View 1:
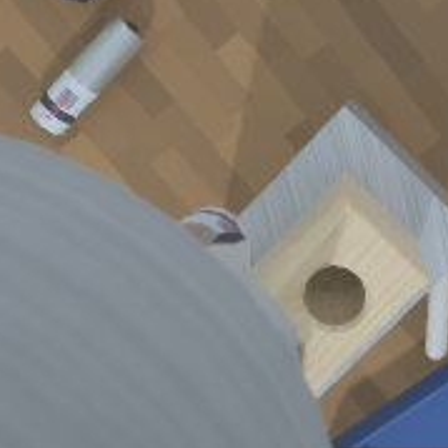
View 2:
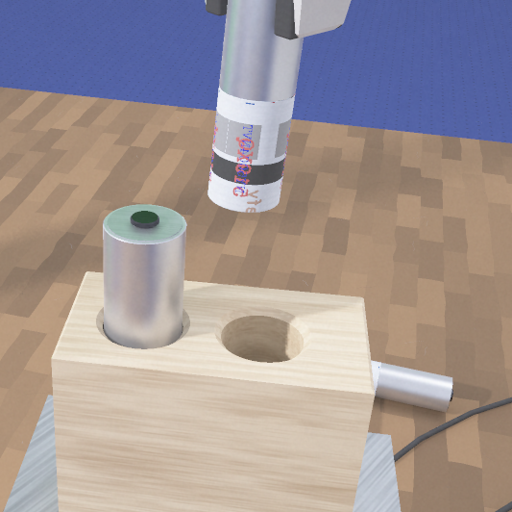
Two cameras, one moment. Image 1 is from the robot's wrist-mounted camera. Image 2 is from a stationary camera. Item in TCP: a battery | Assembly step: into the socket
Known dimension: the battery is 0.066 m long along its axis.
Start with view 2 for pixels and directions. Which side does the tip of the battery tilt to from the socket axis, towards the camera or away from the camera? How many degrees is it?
Towards, 1°
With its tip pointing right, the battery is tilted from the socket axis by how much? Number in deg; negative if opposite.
-2
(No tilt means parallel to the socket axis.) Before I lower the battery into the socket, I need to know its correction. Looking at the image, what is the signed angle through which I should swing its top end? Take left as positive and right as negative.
2°
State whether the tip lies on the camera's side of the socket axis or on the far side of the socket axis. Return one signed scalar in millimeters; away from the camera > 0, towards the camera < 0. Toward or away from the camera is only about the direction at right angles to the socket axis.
37.5
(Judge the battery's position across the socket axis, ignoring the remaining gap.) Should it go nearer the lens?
Yes
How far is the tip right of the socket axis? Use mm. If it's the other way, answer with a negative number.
-7.5
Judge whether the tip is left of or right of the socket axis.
Left
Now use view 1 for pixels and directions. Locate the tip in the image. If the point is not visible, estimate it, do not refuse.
(213, 240)
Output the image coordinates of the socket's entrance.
(334, 297)
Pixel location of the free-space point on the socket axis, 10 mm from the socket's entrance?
(333, 307)
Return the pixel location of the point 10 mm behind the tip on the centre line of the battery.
(206, 246)
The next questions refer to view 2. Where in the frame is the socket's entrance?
(262, 333)
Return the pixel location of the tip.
(243, 197)
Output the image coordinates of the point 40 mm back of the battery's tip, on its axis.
(262, 43)
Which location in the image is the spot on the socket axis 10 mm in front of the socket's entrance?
(266, 296)
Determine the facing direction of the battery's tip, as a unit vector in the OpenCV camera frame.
[-0.04, 0.87, 0.50]
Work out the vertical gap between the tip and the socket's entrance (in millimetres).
15.4 mm
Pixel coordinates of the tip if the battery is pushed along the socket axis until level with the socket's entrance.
(239, 249)
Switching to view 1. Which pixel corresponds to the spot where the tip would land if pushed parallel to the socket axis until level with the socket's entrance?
(223, 229)
